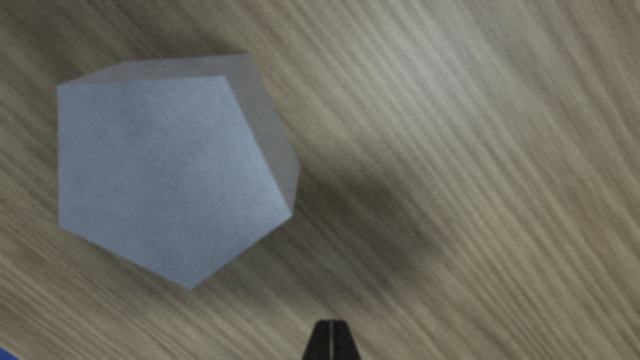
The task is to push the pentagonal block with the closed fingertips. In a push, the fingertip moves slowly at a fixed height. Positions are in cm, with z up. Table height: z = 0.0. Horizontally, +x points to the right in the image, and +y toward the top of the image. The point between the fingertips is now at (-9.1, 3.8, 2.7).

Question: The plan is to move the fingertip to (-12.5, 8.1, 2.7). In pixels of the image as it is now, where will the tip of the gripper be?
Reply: (218, 211)

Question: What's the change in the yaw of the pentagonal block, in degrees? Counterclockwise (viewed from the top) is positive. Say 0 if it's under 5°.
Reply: 0

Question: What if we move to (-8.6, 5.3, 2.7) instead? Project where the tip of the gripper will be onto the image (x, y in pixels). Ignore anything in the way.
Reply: (346, 289)

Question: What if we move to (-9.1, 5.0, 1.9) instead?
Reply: (331, 280)
